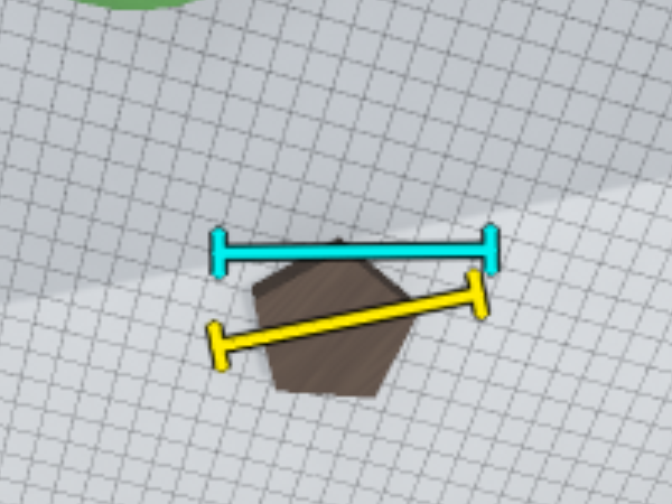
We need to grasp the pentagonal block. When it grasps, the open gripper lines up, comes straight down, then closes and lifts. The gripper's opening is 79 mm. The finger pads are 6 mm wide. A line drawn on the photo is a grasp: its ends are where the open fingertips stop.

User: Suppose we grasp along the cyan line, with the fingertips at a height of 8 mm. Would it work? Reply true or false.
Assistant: false
